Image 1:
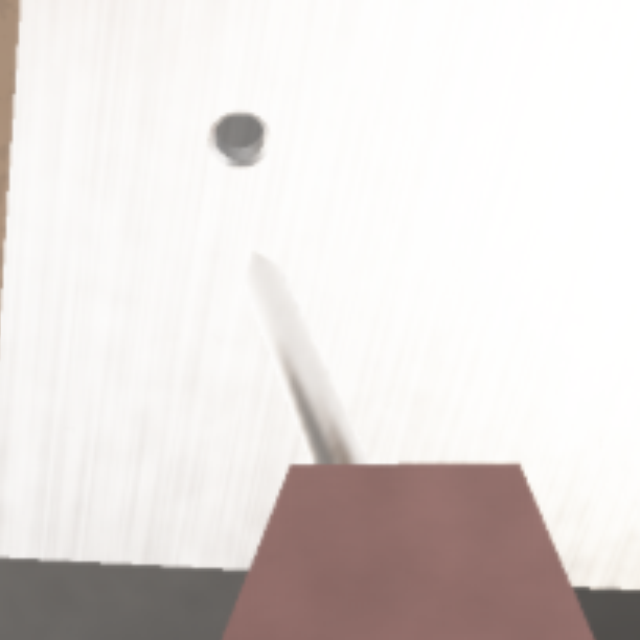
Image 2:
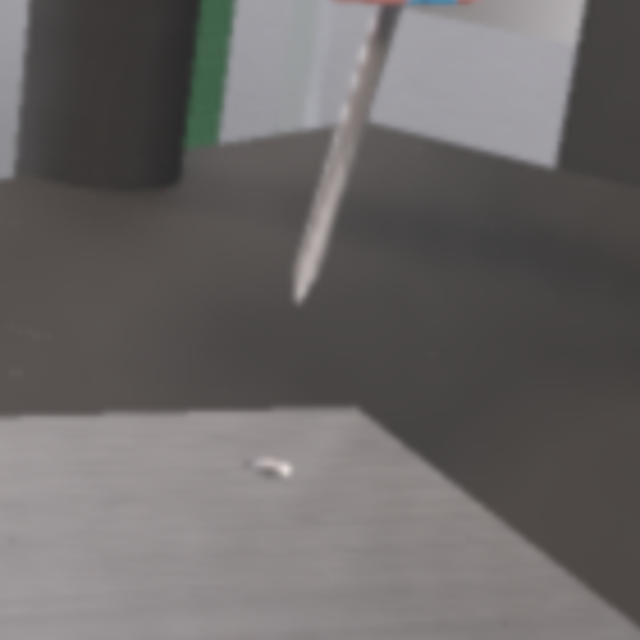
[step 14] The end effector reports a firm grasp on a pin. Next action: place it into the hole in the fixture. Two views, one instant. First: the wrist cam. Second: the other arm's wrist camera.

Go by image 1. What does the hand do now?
Swing the pin's tail end 8° to the left and 5° away from the viewer, pivoting on its leading end. Shift the pin 1 mm away from the viewer. Then guide it straight in.

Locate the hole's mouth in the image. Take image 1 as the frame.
(240, 139)

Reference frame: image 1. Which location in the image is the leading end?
(253, 253)

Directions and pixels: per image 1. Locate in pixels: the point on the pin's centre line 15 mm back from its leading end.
(292, 348)

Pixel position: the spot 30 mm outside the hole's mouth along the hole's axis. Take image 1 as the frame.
(251, 317)

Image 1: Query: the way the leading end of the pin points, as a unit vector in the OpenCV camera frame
[-0.28, -0.42, 0.86]

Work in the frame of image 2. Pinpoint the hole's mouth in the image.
(267, 468)

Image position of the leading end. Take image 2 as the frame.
(297, 302)

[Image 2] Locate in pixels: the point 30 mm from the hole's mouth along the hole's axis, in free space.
(299, 238)

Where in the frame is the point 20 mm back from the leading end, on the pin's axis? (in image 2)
(344, 149)

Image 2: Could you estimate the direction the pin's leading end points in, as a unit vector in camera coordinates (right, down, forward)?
[-0.23, 0.87, 0.43]

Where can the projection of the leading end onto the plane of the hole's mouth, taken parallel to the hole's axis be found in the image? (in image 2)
(273, 469)

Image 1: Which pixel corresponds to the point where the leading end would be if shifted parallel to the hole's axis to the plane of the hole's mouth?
(244, 133)
